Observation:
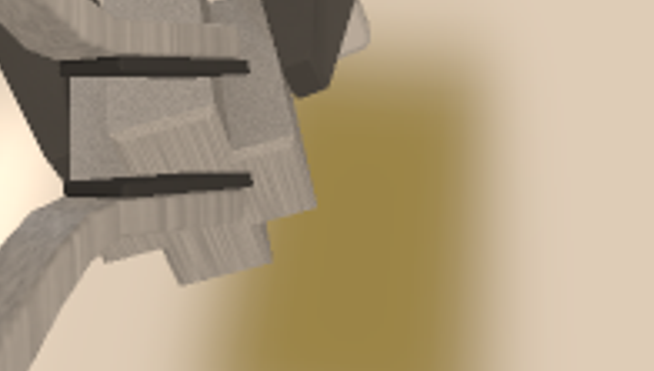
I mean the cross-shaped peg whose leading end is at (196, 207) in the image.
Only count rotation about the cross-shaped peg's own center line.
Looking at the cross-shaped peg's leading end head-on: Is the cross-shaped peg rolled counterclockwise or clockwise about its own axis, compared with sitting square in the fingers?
clockwise
